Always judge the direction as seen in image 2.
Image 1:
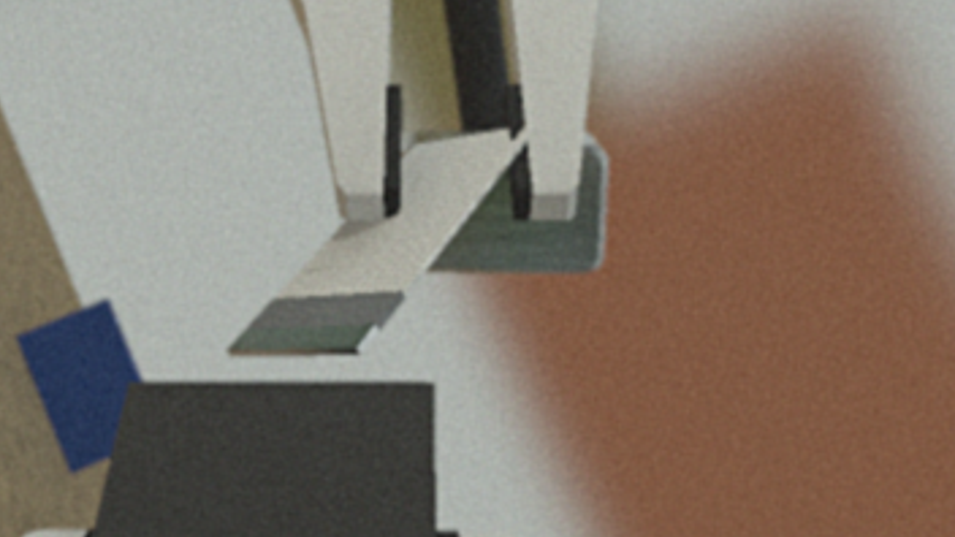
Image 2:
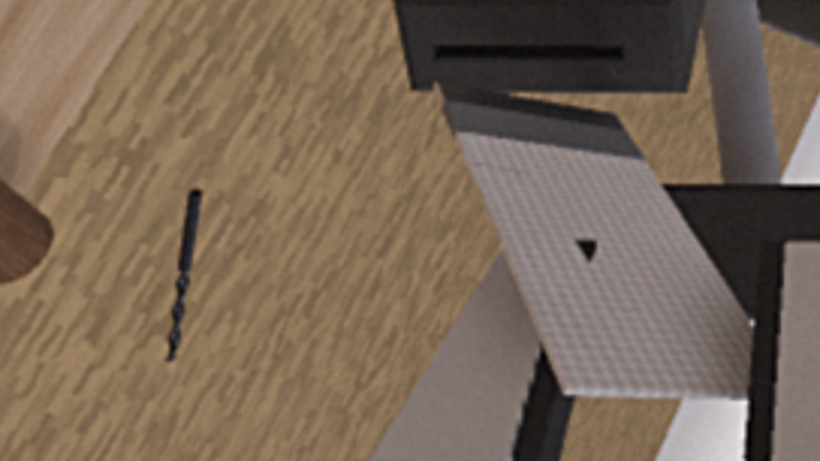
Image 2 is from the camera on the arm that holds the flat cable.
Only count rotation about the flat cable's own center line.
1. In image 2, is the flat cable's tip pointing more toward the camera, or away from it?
away
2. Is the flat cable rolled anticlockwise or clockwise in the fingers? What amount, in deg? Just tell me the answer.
28° clockwise
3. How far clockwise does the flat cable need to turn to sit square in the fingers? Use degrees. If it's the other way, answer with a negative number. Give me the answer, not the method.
-28
